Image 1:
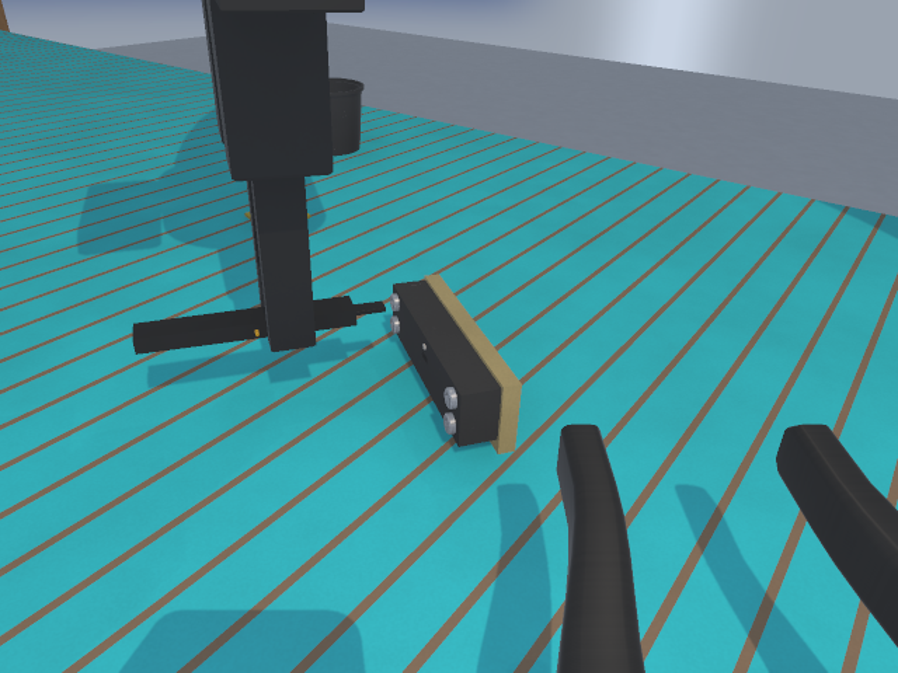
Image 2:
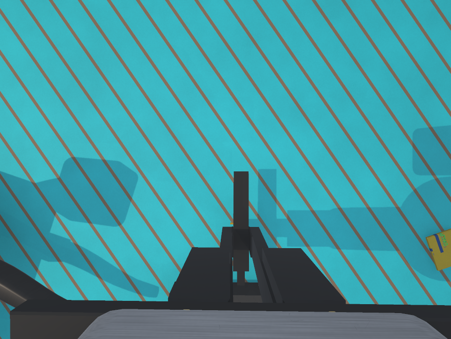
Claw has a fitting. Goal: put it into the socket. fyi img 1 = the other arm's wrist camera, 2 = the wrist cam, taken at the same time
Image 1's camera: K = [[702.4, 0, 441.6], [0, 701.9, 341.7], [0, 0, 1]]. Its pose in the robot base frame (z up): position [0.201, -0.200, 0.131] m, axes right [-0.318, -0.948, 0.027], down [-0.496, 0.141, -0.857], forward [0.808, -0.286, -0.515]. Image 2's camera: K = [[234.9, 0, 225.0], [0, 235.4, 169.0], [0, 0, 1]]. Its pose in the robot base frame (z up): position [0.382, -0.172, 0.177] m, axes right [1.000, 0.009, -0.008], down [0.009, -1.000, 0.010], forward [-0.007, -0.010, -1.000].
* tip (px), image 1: (383, 306)
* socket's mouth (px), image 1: (424, 357)
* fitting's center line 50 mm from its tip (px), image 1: (218, 327)
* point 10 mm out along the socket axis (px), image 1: (393, 362)
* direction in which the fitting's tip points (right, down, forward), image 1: [0.95, -0.14, 0.29]
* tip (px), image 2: (240, 284)
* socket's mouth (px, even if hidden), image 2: (218, 289)
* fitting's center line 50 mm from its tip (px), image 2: (240, 207)
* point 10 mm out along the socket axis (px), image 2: (218, 274)
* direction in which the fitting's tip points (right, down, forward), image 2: [0.00, 1.00, 0.01]
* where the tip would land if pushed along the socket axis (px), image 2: (240, 298)
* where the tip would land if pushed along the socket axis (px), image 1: (411, 302)
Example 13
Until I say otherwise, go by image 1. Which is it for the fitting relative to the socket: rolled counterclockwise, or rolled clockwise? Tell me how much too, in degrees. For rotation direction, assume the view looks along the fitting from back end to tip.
Unclear from this view: somewhere between 33° clockwise and 3° counterclockwise. I'd look again from closer, or from another side.
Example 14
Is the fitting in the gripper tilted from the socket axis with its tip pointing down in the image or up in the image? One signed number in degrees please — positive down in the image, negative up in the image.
0
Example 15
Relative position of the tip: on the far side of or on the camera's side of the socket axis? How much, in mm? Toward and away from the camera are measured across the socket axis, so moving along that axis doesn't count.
far side, 7.0 mm
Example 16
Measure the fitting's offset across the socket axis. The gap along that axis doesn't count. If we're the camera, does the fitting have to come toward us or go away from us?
toward us
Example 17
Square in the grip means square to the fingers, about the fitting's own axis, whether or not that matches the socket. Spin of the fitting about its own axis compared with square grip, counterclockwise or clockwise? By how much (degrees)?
Hard to tell from this view: somewhere between 17° clockwise and 19° counterclockwise. I'd look again from closer, or from another side.
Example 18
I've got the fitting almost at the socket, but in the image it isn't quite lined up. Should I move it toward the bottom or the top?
bottom
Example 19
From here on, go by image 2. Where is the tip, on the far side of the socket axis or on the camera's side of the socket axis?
camera's side
